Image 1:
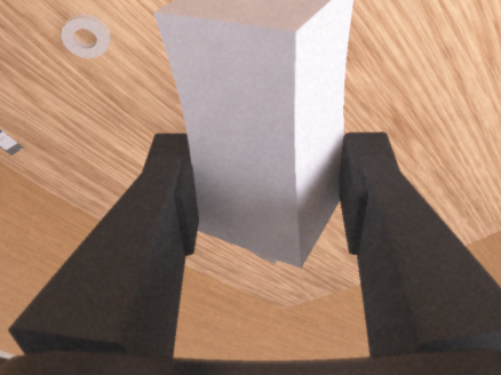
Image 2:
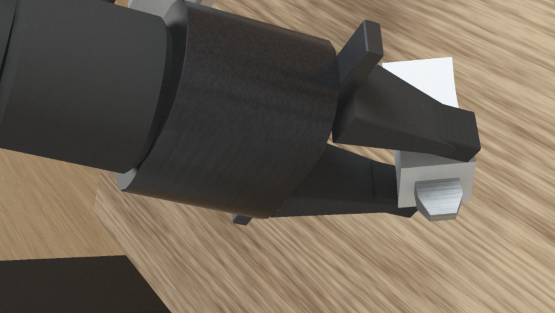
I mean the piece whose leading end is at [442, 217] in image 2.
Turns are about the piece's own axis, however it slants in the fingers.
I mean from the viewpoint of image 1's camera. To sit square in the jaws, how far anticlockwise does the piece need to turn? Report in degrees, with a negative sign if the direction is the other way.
27
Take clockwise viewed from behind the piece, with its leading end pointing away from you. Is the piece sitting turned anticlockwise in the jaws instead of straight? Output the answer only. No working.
No
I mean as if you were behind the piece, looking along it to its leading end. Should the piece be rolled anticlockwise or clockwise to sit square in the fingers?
Anticlockwise
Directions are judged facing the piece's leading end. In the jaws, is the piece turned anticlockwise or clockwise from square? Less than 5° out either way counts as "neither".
Anticlockwise
